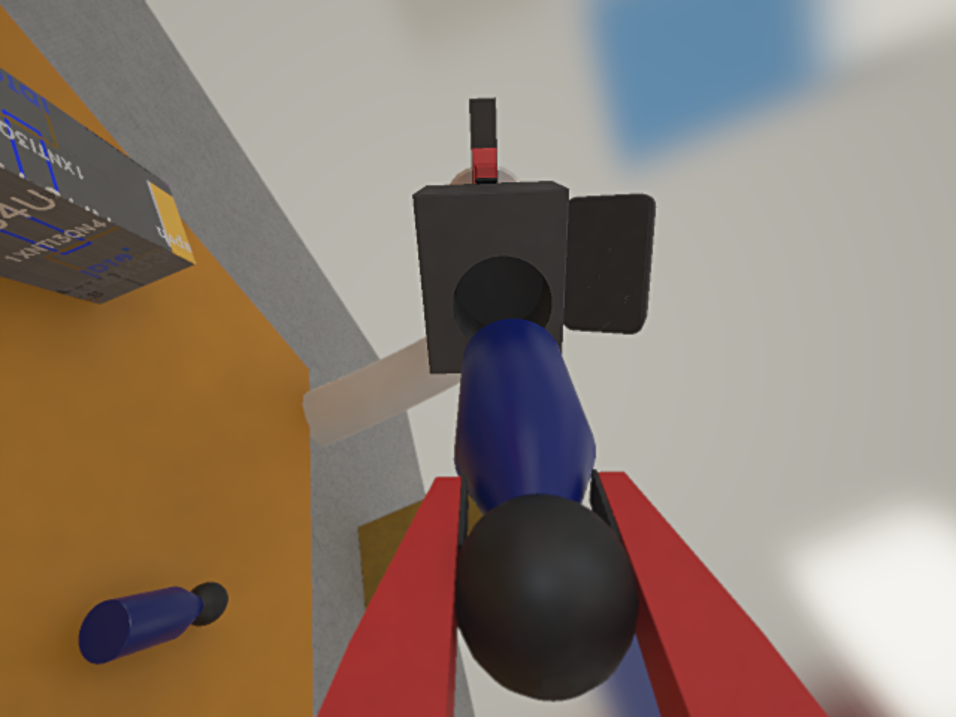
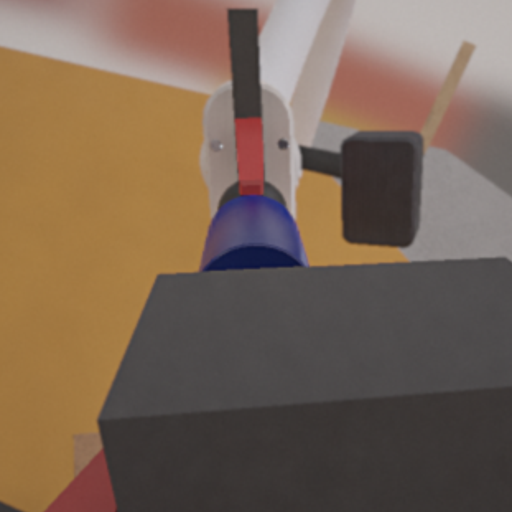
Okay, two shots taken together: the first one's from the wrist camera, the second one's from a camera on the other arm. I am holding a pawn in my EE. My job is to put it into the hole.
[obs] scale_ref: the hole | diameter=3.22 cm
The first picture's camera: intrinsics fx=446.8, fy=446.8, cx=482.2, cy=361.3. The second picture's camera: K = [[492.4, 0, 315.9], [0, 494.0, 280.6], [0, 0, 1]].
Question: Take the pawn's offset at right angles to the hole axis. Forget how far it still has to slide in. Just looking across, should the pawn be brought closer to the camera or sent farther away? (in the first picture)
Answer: closer
